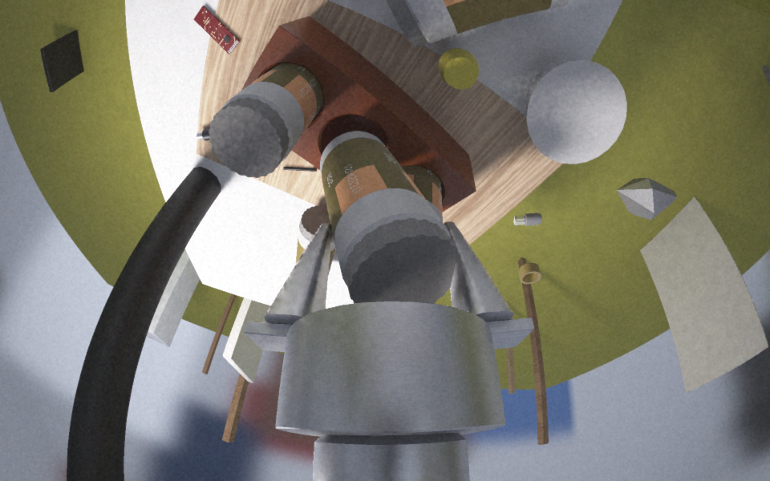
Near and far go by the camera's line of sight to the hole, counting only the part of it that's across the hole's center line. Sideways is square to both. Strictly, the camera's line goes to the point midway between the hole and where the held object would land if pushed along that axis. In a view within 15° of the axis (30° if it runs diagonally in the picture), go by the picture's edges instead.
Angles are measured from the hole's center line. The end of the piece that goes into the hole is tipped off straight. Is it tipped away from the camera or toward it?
away
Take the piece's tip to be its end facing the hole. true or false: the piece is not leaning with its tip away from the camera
false
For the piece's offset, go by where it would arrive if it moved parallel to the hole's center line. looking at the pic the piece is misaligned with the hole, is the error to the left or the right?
to the right
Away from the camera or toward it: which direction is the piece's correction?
Toward the camera.
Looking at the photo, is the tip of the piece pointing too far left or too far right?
It's pointing too far left.
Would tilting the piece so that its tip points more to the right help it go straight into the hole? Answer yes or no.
yes
